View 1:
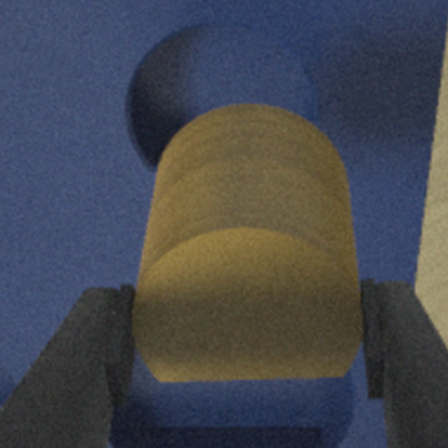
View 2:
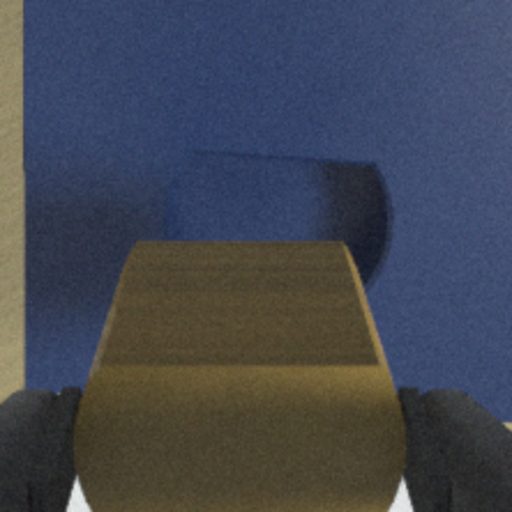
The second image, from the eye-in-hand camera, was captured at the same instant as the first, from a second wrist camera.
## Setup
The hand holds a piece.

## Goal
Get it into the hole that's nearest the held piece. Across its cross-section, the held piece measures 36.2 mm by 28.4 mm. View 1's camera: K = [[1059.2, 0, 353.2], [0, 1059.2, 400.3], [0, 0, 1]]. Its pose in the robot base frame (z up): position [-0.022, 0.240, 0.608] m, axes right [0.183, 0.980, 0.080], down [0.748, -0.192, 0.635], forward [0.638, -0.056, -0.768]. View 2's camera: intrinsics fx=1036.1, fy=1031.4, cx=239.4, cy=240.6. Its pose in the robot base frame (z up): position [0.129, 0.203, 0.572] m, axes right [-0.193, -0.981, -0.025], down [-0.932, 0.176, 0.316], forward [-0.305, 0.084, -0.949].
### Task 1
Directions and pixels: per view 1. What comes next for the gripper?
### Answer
Twist the piece 4° clockwise, as seen from its back end. Move the piece 0.58 cm to the left and 0.16 cm away from the viewer. Then guide it straight in.
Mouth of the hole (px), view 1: [224, 118]
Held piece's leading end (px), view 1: [253, 194]
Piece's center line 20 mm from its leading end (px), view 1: [251, 251]
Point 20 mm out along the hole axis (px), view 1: [223, 161]
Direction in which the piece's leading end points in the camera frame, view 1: [-0.06, -0.64, 0.77]
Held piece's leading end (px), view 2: [239, 307]
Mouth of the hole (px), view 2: [277, 226]
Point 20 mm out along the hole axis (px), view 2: [278, 263]
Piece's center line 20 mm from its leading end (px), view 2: [239, 364]
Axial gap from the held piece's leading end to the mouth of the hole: 3.61 cm
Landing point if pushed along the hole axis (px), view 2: [244, 232]
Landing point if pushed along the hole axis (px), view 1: [251, 112]
